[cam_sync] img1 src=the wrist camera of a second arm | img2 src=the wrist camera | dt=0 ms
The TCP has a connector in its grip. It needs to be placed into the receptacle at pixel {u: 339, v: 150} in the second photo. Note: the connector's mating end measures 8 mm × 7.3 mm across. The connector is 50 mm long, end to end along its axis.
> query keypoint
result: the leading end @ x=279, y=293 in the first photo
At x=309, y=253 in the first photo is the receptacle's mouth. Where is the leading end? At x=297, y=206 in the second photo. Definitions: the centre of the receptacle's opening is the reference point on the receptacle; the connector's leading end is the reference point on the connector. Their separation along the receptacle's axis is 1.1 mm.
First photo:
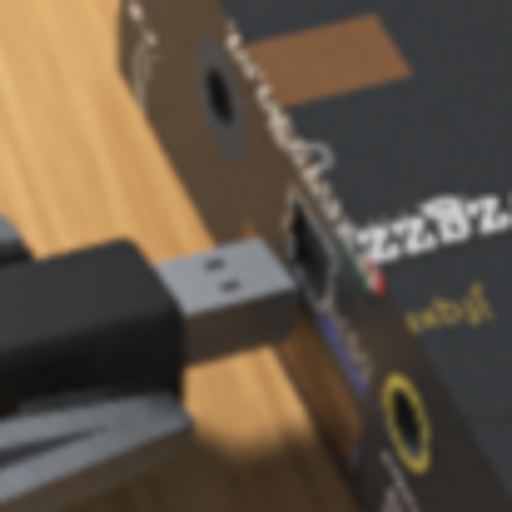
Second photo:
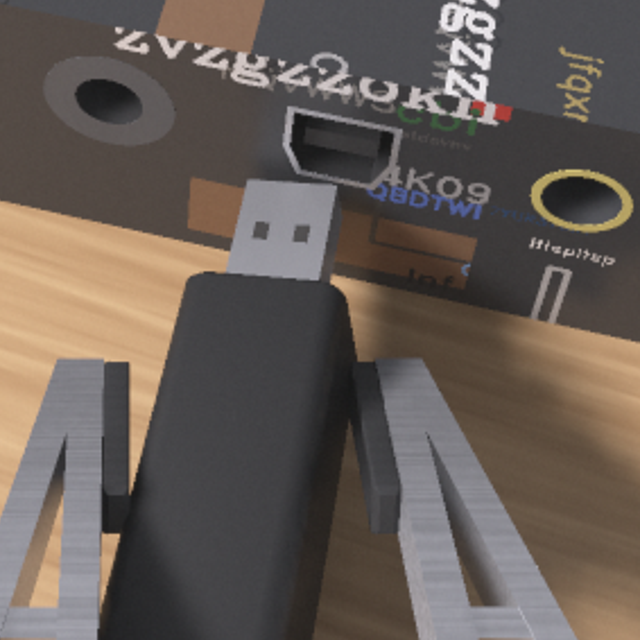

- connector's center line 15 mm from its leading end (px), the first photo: x=126, y=332
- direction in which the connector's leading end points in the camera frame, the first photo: [0.90, -0.24, 0.36]
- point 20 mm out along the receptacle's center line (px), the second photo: x=297, y=350
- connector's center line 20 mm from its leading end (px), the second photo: x=256, y=401
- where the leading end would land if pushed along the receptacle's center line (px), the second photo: x=299, y=197
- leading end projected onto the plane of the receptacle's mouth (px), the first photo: x=289, y=290

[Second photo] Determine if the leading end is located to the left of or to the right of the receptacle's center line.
left

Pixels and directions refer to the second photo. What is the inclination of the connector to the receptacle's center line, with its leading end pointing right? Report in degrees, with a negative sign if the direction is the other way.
-0.6

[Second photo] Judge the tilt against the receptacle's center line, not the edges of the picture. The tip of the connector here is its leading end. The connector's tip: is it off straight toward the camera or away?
Away, by 2.2°.

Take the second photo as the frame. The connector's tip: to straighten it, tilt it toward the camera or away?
Toward, by 2.2°.

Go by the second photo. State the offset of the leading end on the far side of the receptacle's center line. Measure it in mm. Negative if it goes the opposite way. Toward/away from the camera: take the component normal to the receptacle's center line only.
8

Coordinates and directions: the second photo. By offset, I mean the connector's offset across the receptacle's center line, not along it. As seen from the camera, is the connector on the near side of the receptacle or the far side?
far

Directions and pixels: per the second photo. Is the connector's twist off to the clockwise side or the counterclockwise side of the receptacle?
counterclockwise

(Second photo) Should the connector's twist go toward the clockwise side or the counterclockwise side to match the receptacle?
clockwise

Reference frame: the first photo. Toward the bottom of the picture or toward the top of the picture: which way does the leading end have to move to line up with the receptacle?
up

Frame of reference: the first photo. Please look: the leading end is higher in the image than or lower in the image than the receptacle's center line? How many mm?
3 mm lower
